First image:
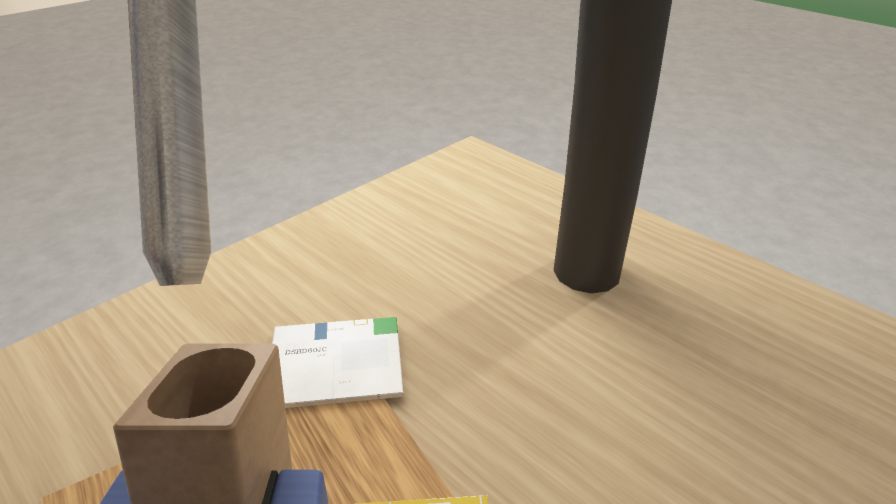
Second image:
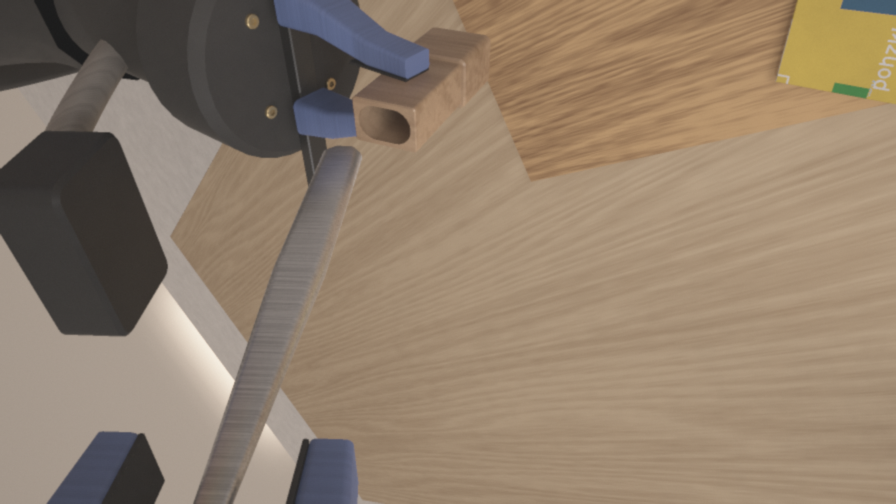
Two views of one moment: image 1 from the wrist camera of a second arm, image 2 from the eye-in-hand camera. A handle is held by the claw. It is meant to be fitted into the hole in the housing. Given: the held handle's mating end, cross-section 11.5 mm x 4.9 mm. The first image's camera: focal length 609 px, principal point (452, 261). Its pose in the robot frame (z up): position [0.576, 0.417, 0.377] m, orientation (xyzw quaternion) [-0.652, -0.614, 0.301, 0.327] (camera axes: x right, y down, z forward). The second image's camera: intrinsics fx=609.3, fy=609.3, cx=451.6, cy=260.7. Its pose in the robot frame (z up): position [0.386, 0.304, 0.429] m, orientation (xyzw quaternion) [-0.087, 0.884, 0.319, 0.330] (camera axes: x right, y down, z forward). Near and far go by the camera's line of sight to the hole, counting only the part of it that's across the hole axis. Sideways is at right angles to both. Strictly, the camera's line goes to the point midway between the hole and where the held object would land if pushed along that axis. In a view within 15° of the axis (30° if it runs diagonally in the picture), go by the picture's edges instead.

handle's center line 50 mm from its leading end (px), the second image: (308, 248)
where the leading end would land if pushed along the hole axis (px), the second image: (371, 126)
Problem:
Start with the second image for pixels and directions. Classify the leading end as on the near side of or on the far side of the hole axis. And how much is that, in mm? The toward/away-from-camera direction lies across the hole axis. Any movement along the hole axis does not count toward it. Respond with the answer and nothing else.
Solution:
far side, 4.1 mm
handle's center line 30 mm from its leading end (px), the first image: (166, 41)
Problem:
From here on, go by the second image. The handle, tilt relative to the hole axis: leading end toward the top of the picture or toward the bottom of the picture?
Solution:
up
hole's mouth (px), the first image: (204, 379)
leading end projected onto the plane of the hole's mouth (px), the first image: (200, 398)
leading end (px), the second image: (344, 150)
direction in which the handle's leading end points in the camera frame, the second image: [0.03, -0.60, 0.80]
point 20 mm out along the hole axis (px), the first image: (182, 243)
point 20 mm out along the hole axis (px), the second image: (351, 155)
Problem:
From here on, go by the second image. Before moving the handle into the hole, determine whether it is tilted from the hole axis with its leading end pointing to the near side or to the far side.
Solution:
far side
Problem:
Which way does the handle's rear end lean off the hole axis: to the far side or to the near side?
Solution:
near side
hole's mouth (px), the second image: (384, 125)
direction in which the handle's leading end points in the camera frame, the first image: [0.07, 1.00, -0.02]
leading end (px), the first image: (181, 284)
